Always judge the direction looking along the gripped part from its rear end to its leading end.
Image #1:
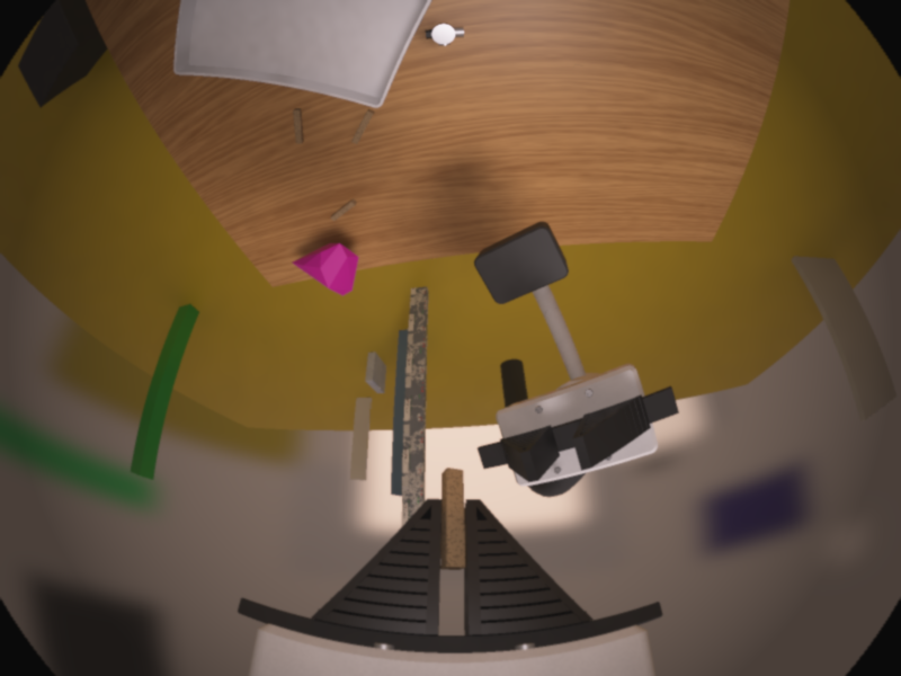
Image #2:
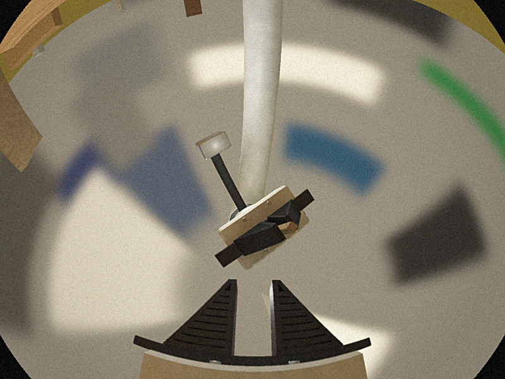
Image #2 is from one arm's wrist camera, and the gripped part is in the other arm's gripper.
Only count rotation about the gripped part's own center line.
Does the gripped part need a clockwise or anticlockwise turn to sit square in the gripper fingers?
Anticlockwise
